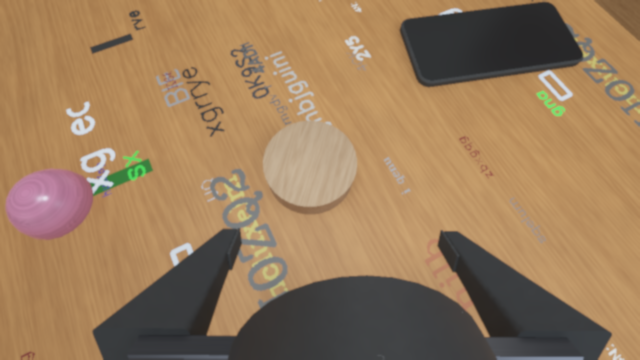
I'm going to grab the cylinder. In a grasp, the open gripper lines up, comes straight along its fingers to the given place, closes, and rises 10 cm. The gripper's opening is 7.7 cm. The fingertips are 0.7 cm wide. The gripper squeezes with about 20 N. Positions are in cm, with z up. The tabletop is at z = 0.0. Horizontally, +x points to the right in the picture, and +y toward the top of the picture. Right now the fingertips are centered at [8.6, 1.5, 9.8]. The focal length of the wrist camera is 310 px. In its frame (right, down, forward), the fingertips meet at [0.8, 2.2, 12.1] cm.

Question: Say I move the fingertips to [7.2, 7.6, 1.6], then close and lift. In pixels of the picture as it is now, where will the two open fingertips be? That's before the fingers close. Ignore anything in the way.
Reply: [255, 171] and [364, 173]

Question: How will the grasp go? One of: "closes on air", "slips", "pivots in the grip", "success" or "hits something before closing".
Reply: success

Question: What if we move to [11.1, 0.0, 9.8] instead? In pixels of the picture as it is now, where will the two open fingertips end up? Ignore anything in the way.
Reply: [305, 275] and [510, 277]

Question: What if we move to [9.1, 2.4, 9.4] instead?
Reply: [259, 216] and [445, 218]

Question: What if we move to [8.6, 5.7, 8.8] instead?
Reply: [254, 150] and [418, 152]

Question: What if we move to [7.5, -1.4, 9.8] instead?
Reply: [204, 318] and [421, 320]

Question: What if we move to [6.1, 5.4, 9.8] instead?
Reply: [192, 146] and [370, 148]

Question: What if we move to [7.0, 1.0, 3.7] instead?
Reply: [235, 264] and [371, 266]

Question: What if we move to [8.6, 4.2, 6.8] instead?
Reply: [258, 194] and [409, 196]

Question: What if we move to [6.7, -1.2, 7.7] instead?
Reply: [202, 309] and [384, 310]
